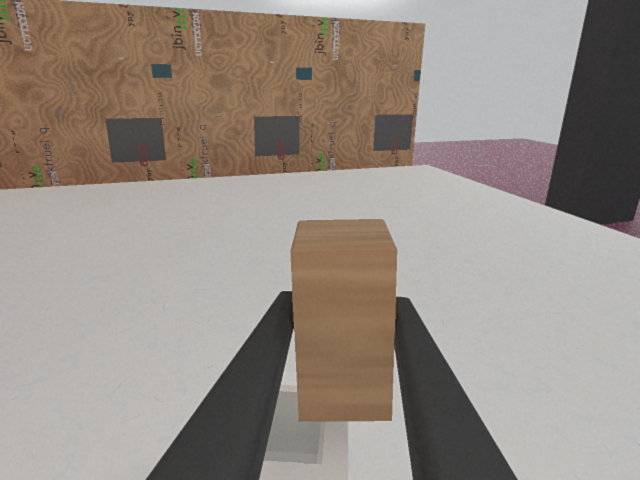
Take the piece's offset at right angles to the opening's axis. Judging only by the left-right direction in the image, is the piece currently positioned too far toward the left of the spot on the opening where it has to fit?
No

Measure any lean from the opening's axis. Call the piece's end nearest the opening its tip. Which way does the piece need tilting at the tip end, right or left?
Left

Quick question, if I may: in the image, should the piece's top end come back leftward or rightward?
It should come back 2.5° rightward.

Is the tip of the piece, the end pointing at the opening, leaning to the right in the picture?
Yes

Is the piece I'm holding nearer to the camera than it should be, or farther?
It's nearer than it should be.

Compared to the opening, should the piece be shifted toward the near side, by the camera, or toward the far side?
Toward the far side, 1.4 mm.

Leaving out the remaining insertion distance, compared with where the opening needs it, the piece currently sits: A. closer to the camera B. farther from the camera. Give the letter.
A

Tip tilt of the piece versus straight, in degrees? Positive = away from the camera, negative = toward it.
-3.0°

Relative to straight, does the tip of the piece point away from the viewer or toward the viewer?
toward

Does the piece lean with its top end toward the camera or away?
away

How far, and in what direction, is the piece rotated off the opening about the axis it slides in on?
2.9 degrees counterclockwise

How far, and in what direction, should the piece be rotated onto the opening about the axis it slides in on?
2.9 degrees clockwise

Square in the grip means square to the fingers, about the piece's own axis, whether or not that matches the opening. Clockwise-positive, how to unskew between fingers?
+2.9°

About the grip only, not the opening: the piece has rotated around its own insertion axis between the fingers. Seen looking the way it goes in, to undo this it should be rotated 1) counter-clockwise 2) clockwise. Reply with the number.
2
